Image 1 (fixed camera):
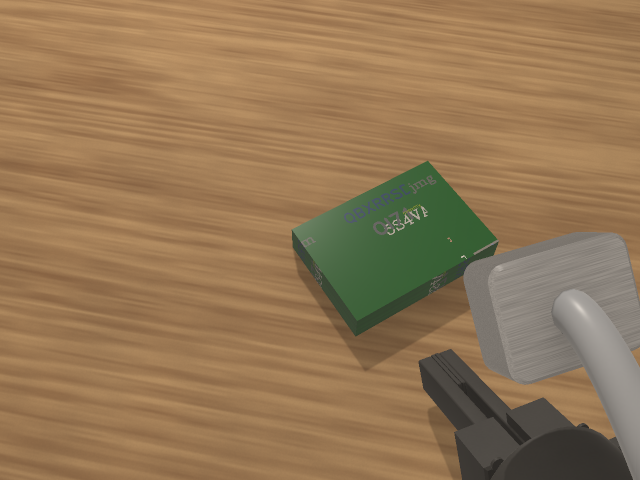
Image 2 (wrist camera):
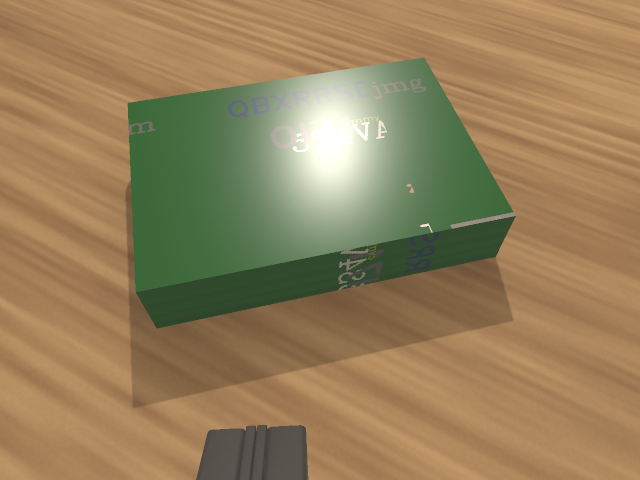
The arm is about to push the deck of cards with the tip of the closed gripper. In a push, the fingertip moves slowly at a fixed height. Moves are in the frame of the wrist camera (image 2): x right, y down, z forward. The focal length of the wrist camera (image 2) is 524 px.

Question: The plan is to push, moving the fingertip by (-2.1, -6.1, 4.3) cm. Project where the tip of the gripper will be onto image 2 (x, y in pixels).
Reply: (199, 163)

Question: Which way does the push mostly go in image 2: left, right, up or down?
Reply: up

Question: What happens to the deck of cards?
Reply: It slides, and turns clockwise by about 35° (seen from above).
